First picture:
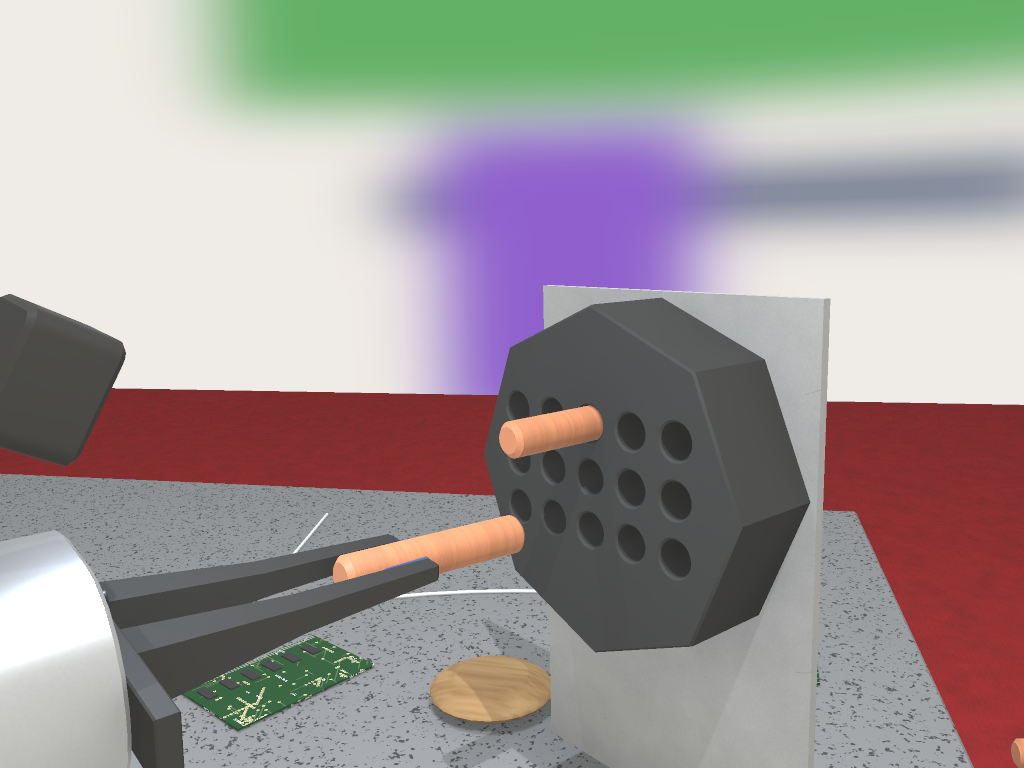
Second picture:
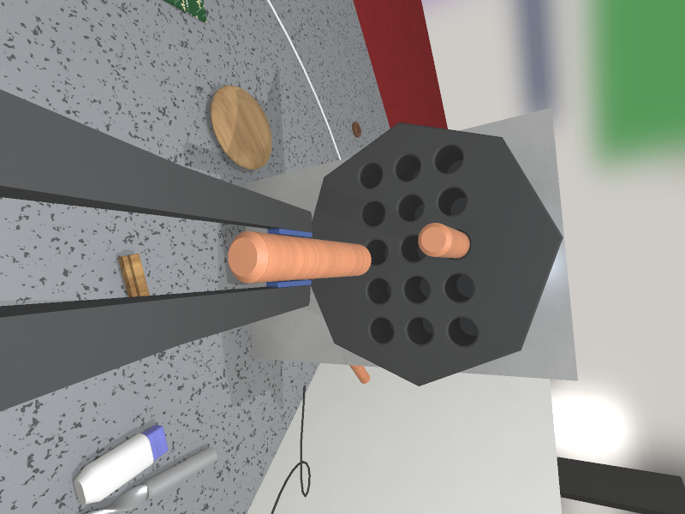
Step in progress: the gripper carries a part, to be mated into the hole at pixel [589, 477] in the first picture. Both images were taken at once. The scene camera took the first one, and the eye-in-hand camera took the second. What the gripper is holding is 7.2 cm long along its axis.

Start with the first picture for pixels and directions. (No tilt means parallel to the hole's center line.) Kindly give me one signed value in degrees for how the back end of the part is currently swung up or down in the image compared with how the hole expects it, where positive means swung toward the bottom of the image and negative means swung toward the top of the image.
-2°
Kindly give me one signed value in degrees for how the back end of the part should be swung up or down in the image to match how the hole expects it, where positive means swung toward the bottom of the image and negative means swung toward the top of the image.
+2°
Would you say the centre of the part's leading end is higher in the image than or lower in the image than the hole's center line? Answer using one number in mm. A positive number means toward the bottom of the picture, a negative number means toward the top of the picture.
13
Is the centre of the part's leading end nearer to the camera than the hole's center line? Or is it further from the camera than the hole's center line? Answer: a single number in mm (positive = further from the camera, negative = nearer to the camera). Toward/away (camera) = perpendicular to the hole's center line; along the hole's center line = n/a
-1
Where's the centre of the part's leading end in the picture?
(515, 532)
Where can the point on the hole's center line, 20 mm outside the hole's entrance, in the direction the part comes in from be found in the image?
(551, 487)
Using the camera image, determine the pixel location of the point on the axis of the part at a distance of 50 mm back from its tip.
(399, 562)
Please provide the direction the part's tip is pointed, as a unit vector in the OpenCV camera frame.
[0.77, -0.09, 0.63]
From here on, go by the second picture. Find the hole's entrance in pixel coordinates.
(412, 248)
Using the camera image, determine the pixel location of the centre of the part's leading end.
(358, 259)
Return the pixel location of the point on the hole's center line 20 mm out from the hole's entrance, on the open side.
(399, 246)
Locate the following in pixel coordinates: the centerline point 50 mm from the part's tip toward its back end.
(291, 258)
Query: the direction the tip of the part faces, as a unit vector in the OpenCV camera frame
[0.45, 0.01, 0.89]
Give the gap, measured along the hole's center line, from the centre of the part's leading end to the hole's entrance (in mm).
43 mm
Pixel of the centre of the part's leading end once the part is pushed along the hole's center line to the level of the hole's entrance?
(393, 260)
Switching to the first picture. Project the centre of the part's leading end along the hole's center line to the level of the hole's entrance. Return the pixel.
(599, 508)
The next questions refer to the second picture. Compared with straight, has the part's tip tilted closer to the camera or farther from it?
Farther from the camera.
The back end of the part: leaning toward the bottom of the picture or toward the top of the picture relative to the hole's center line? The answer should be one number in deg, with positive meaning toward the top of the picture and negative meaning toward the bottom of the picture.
0
